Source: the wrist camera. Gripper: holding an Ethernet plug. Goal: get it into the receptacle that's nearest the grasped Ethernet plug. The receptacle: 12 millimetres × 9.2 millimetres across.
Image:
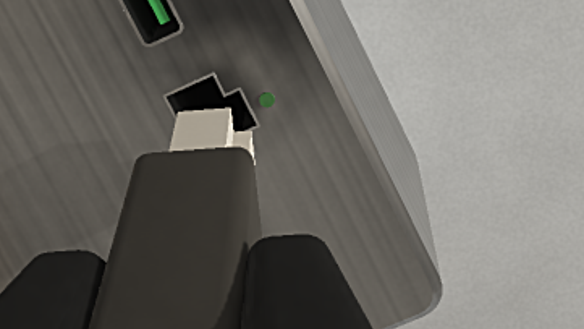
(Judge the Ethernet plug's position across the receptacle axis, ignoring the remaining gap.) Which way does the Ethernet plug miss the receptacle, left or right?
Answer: right
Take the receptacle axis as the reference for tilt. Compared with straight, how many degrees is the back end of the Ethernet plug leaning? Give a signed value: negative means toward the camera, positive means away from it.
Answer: +3.8°
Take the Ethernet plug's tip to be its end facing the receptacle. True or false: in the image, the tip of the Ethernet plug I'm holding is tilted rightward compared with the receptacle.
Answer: False
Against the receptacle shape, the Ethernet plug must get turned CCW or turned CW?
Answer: CCW
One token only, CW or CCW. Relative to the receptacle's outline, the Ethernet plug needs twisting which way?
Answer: CCW
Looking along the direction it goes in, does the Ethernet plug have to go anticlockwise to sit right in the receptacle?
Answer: Yes
